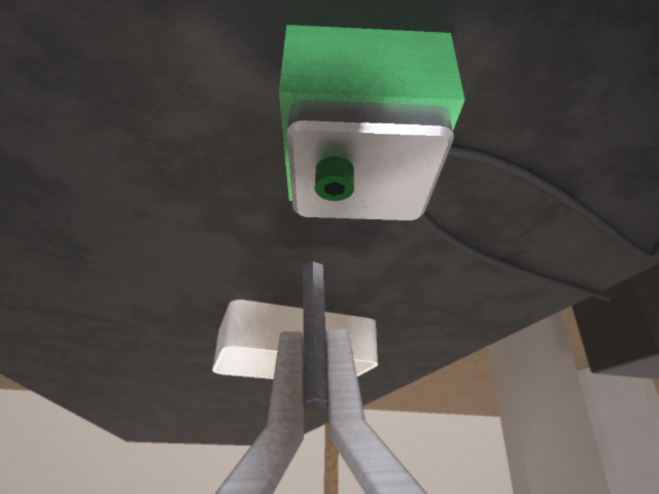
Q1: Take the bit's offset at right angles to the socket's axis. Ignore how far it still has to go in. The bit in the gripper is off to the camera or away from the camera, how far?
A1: Away from the camera, 6.0 mm.
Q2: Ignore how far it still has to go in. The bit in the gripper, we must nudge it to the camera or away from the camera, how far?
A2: To the camera, 6.0 mm.
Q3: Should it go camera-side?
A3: Yes.
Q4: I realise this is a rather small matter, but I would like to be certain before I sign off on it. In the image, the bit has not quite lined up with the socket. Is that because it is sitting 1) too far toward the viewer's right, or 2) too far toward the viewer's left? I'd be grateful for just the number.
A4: 2
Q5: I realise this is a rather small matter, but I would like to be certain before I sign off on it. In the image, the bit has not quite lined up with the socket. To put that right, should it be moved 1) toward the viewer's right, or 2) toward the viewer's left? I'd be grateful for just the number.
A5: 1
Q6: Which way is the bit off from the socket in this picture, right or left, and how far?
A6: Left, 5.7 mm
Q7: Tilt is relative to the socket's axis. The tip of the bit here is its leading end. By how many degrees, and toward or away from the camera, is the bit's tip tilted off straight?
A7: 10.7 degrees, away from the camera.
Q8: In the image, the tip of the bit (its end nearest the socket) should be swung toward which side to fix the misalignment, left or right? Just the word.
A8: right
